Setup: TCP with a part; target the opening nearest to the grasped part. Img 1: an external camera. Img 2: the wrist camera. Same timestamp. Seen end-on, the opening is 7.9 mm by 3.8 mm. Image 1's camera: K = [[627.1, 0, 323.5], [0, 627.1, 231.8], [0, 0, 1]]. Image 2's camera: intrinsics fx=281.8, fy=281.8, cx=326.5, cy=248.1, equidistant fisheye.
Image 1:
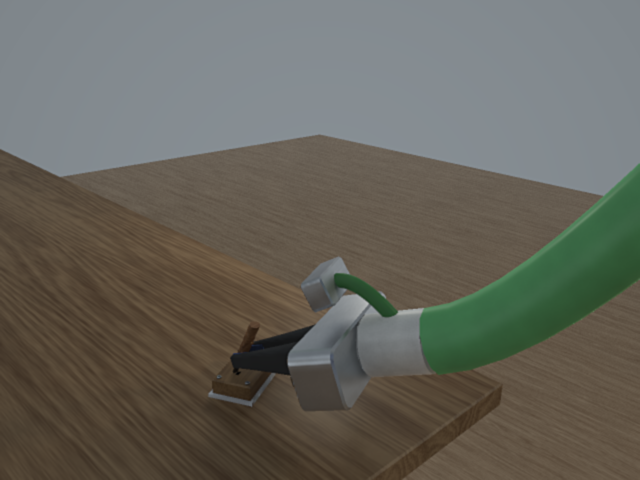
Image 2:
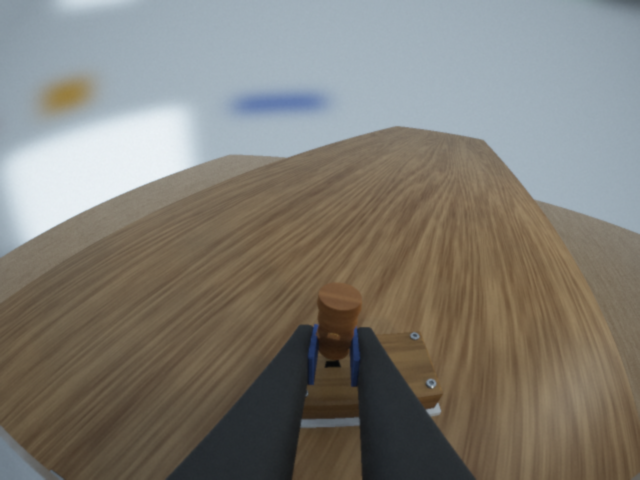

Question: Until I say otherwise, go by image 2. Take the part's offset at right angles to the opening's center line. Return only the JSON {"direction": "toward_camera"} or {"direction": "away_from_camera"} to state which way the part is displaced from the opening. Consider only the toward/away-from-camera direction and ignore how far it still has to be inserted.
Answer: {"direction": "away_from_camera"}
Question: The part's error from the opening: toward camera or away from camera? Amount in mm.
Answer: Away from camera, 4 mm.
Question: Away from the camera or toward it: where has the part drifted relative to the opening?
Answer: Away from it
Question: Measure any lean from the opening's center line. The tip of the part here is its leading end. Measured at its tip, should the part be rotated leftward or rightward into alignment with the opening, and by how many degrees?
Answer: Rightward, 2°
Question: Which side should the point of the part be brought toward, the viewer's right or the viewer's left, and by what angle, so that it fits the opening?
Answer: The viewer's right, 2°
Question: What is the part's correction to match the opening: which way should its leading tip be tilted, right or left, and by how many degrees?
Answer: Right, 2 degrees
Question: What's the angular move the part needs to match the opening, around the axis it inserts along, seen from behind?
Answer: 15 degrees counterclockwise
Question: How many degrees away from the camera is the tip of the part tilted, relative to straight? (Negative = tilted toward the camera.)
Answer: 22°
